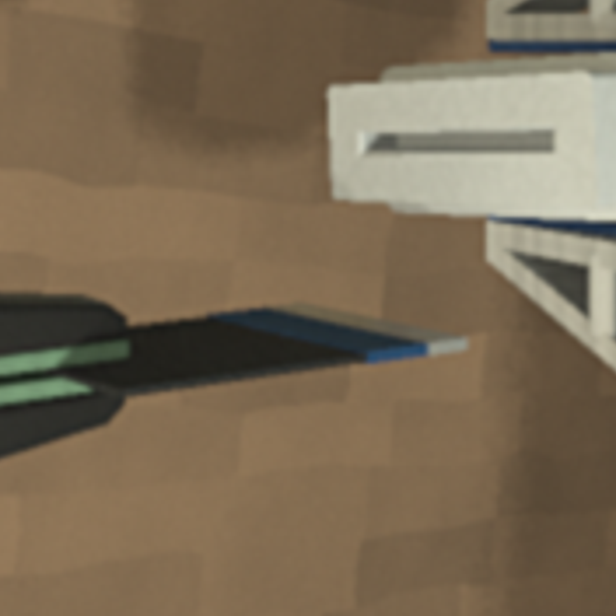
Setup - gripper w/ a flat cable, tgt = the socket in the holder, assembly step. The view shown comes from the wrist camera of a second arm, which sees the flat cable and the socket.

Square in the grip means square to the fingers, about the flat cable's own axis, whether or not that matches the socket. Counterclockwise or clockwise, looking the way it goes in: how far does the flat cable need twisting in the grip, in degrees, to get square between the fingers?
clockwise, 3 degrees
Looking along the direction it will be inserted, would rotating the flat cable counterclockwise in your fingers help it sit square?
No
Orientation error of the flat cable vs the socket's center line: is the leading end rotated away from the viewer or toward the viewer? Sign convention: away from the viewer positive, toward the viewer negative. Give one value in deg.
-1
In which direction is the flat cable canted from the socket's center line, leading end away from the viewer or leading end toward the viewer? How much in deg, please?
1° toward
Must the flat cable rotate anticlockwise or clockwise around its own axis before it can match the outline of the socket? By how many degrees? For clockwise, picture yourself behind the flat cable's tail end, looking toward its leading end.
3° anticlockwise
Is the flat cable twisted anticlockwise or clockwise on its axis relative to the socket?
Clockwise
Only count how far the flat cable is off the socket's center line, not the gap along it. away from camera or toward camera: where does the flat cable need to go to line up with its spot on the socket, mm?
toward camera, 10 mm
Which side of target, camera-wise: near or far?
Far.
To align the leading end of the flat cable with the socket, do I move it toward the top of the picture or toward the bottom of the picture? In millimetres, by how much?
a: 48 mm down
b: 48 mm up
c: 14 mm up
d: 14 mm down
c
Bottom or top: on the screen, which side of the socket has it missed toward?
bottom
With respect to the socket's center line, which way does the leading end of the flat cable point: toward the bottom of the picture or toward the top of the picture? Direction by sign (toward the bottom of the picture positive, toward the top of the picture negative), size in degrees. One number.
0
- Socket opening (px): (450,141)
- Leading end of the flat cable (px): (379,324)
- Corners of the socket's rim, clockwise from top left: (360,133), (551,130), (552,150), (361,151)
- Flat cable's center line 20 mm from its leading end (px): (176,351)
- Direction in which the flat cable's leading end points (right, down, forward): [0.83, 0.00, 0.56]
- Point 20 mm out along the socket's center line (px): (245,152)
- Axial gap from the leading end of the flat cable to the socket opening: 1 mm
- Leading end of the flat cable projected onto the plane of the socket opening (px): (384,323)
